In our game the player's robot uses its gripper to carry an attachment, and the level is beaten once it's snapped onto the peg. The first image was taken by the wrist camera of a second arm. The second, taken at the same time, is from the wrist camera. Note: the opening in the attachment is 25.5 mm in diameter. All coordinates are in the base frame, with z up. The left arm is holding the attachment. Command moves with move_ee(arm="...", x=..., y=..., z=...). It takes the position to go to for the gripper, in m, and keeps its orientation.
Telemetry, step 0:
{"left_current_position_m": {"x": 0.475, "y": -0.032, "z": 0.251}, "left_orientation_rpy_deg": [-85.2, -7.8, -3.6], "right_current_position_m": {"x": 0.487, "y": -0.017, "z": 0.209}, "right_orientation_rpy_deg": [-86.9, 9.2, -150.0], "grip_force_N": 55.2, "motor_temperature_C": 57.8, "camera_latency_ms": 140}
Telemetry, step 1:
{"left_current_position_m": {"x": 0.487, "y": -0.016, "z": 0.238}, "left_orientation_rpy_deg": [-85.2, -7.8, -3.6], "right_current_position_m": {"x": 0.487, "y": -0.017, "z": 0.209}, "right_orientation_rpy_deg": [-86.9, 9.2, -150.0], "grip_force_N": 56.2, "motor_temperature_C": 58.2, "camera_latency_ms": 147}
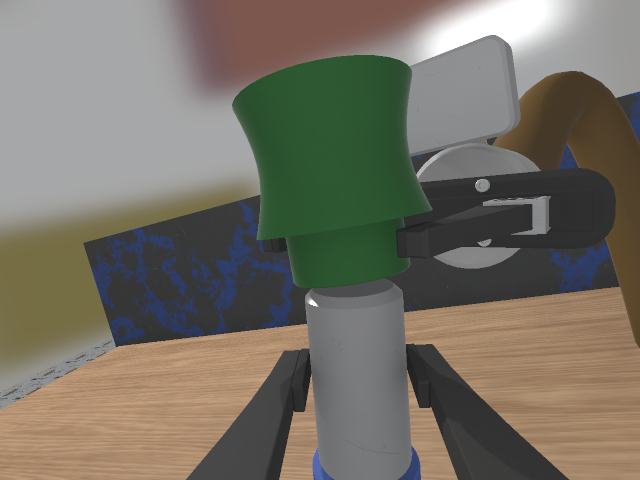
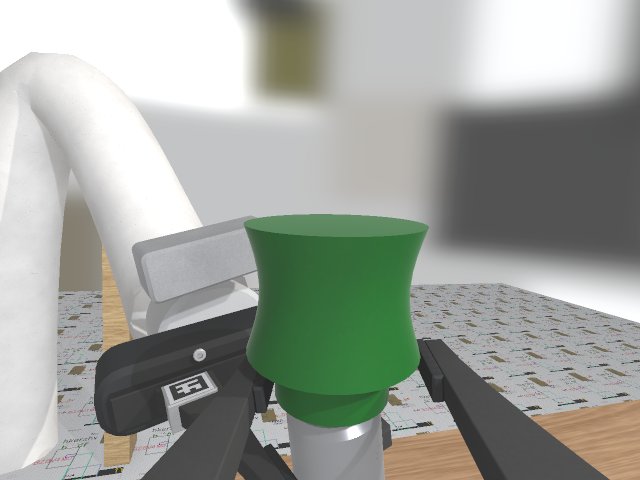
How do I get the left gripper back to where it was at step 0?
move_ee(arm="left", x=0.475, y=-0.032, z=0.251)

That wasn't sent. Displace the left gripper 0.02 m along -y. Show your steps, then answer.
Now at {"x": 0.487, "y": -0.016, "z": 0.238}
Move by {"x": 0.000, "y": -0.020, "z": 0.000}
x: 0.487 + 0.000 = 0.487
y: -0.016 - 0.020 = -0.036
z: 0.238 + 0.000 = 0.238
Answer: move_ee(arm="left", x=0.487, y=-0.036, z=0.238)
